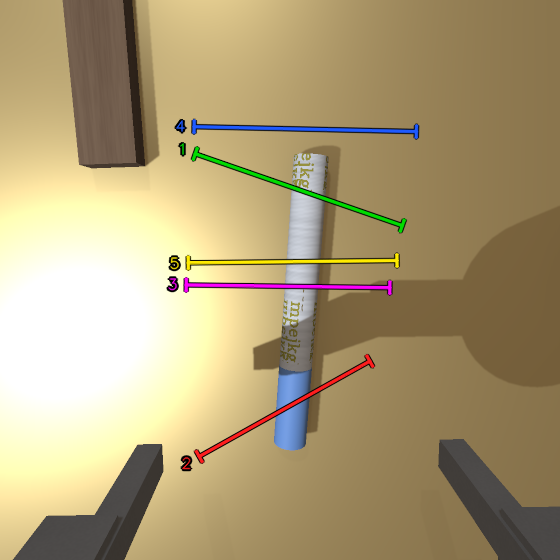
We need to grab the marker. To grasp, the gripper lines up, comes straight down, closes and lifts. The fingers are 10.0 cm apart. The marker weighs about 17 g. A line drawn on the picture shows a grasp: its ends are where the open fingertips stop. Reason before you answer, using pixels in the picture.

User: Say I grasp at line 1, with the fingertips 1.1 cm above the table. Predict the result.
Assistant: Open fingertips: (195, 153) and (402, 225)
Way in: clear.
The fingers overlap it by 0.5 cm from their tips.
They meet a corner or a slope.
That's too steep for friction to hold.
Answer: It slips out of the fingers as they lift.
